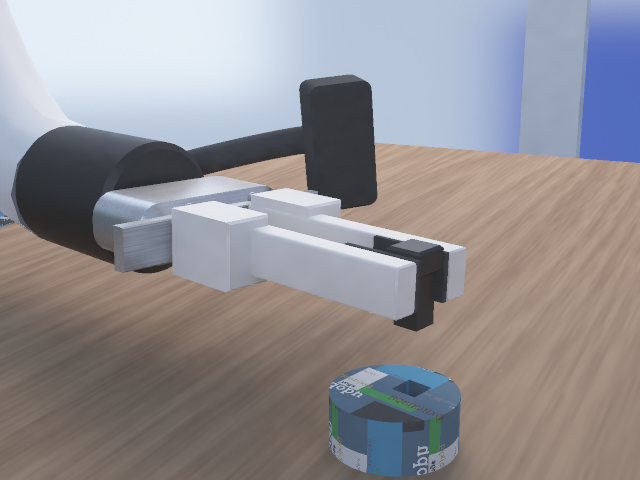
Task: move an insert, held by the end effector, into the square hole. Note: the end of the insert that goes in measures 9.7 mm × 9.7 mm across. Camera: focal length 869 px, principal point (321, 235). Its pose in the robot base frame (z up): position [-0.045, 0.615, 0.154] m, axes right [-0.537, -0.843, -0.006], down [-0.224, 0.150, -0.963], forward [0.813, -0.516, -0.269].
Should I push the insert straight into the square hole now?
Yes. It's lined up and straight, so slide it straight in.

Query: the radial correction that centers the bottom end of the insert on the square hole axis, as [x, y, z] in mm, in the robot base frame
[0.0, 0.0, 0.0]

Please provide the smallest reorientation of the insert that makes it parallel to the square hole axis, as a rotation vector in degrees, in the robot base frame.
[0, 0, 0]

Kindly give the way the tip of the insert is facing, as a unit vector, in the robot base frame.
[0.00, 0.00, -1.00]
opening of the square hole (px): (411, 388)
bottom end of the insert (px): (413, 324)
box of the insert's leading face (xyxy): [393, 317, 433, 331]
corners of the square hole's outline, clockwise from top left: (391, 388), (409, 379), (432, 387), (414, 397)
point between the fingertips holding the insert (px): (432, 282)
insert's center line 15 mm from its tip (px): (414, 282)
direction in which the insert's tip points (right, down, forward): [0.01, 0.96, 0.27]
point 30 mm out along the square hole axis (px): (413, 307)
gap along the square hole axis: 24 mm
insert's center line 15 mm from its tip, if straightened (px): (414, 282)
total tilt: 0 deg
